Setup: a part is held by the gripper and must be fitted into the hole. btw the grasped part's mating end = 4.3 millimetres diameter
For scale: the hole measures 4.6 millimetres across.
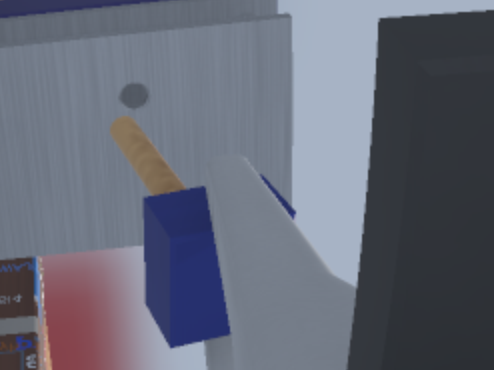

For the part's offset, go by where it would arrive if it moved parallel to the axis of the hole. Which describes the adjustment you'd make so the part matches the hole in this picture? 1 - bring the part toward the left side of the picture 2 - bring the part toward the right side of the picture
2

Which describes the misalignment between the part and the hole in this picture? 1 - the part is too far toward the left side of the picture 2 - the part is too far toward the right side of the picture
1

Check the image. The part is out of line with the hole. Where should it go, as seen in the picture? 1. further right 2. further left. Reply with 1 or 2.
1

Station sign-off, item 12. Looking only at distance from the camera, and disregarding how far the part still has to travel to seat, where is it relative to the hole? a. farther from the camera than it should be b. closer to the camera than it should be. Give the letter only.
b

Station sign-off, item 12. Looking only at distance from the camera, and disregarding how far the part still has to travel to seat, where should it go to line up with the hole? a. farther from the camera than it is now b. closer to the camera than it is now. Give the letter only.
a

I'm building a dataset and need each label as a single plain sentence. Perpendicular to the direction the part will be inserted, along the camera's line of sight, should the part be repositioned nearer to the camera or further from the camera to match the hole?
It should be repositioned further from the camera.

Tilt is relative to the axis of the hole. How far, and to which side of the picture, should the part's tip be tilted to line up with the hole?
12° to the right
